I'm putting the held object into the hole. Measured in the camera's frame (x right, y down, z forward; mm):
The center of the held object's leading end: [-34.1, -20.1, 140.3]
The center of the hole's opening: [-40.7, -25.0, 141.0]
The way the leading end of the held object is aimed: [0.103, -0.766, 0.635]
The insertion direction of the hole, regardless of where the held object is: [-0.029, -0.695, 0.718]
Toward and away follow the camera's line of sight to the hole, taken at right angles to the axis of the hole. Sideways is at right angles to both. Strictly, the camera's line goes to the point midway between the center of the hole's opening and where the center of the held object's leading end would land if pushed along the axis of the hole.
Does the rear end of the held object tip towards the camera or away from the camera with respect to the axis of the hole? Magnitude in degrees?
9° away
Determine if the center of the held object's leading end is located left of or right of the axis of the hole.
right
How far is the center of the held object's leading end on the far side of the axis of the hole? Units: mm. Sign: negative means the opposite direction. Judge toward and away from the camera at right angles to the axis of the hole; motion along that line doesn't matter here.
0.3
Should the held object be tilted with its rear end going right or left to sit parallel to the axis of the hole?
right
